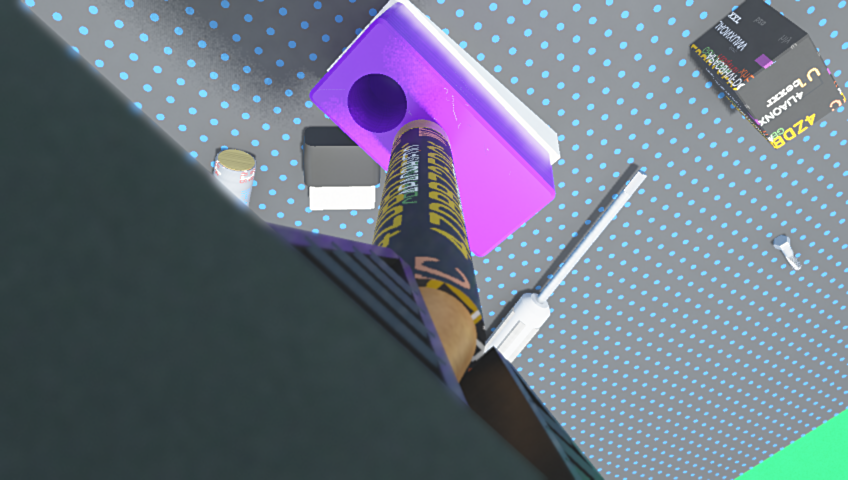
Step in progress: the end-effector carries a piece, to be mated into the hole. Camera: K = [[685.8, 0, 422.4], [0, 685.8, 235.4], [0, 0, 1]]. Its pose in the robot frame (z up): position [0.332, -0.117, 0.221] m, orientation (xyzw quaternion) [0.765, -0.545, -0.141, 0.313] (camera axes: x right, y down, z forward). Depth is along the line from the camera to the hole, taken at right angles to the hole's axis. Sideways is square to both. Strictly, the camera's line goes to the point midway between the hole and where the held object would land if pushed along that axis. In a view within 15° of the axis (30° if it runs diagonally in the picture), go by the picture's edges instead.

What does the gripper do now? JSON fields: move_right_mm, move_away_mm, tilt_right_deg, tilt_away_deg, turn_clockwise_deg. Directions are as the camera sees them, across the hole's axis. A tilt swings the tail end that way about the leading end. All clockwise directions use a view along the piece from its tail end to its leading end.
{"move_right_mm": -17.6, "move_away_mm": -5.1, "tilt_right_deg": -3, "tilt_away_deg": 10, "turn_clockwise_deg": 0}

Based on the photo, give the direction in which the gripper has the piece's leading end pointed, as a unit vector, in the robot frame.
[-0.29, -0.24, -0.93]

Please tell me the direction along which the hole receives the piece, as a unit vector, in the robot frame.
[-0.13, -0.31, -0.94]

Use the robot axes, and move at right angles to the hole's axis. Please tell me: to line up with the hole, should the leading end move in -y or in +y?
+y

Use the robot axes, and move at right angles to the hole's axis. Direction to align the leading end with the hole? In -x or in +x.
+x
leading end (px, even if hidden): [421, 147]
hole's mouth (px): [377, 103]
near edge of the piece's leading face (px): [433, 125]
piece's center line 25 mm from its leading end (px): [421, 166]
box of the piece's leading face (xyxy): [396, 122, 446, 172]
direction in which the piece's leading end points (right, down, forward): [0.00, -0.32, 0.95]
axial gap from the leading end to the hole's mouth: 1.5 mm
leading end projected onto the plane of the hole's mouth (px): [422, 146]
